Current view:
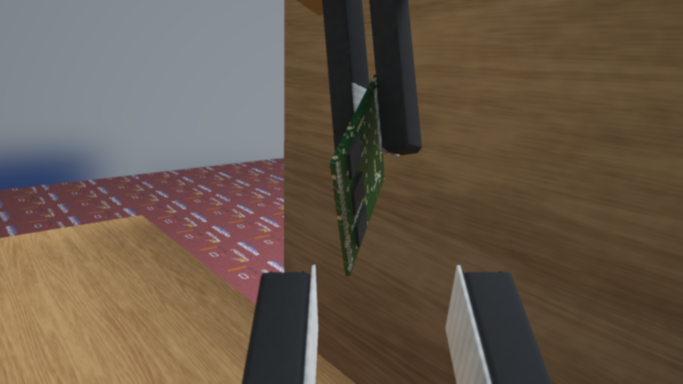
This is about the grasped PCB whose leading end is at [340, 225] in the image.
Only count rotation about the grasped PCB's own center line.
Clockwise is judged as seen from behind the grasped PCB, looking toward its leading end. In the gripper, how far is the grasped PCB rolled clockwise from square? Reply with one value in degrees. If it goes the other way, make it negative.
-15

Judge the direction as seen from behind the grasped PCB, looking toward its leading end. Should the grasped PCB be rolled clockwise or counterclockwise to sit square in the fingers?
clockwise

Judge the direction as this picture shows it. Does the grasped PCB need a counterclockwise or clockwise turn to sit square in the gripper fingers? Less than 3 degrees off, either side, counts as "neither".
counterclockwise
